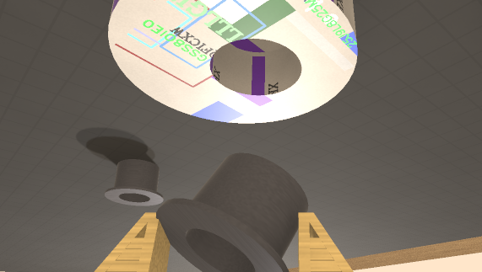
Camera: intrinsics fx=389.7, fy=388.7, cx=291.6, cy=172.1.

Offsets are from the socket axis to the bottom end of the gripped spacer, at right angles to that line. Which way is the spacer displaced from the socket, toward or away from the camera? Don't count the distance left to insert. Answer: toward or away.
toward
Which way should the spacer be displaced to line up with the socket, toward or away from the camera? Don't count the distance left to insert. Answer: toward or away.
away
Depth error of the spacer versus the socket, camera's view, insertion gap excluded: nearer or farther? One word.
nearer
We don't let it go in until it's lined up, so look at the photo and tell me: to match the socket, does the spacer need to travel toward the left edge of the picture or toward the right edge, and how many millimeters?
Toward the left edge, 3.5 mm
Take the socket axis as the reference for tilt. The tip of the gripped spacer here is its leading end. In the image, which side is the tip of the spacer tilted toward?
Right
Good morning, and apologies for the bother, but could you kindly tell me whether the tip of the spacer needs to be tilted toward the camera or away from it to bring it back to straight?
Toward
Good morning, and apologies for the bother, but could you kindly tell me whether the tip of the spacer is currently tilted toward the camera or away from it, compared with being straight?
Away
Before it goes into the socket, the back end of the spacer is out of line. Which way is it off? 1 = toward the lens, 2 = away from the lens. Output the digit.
1
